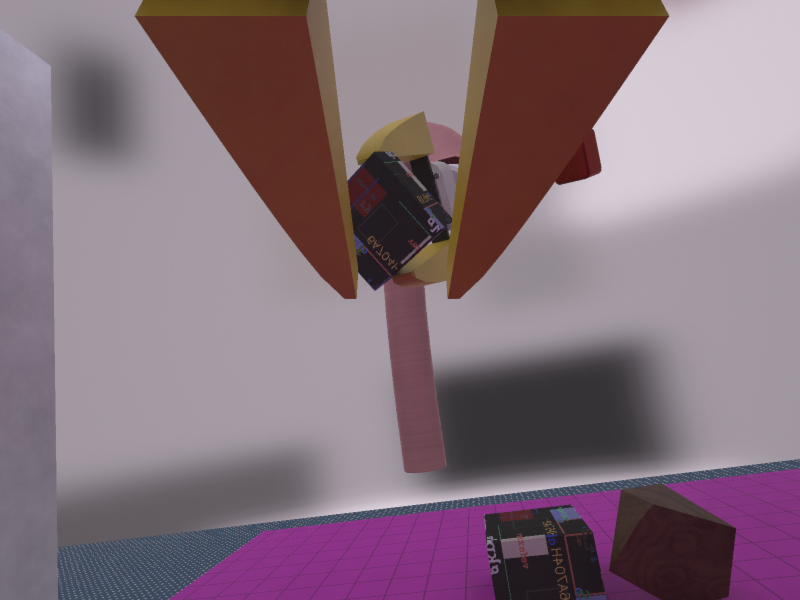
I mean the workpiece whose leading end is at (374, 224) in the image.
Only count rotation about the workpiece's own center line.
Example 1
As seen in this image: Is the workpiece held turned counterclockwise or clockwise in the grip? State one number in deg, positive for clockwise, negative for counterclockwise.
-27.4
